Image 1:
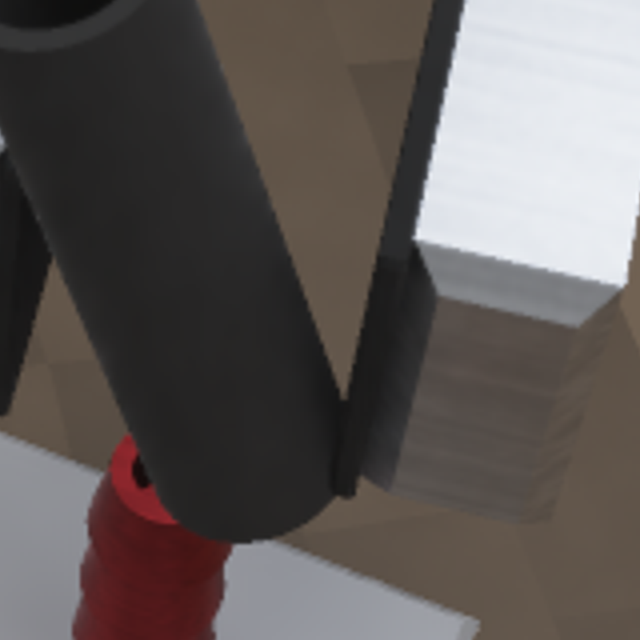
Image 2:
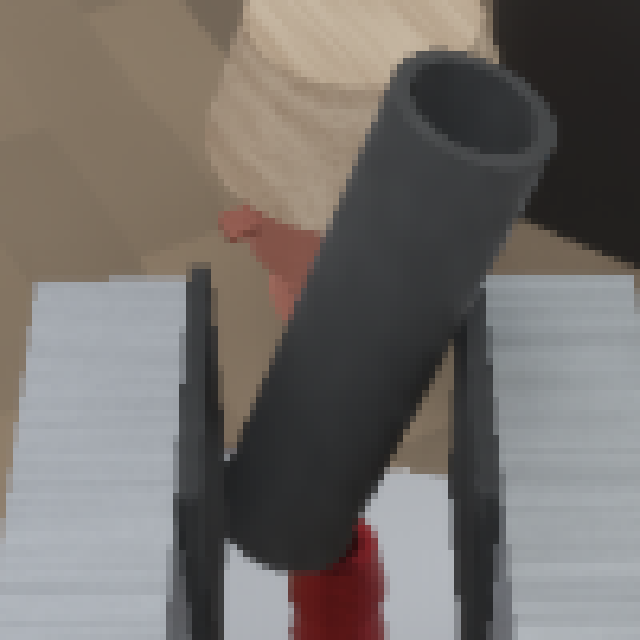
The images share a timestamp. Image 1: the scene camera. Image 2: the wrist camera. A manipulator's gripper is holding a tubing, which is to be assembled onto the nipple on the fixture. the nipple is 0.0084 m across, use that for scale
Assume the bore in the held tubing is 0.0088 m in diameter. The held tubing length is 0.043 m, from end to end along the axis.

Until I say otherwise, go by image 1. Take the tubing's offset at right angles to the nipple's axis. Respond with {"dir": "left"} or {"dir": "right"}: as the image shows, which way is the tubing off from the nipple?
{"dir": "right"}
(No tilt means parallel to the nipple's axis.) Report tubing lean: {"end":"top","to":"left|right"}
{"end":"top","to":"left"}
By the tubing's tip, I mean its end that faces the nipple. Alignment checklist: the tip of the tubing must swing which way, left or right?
left
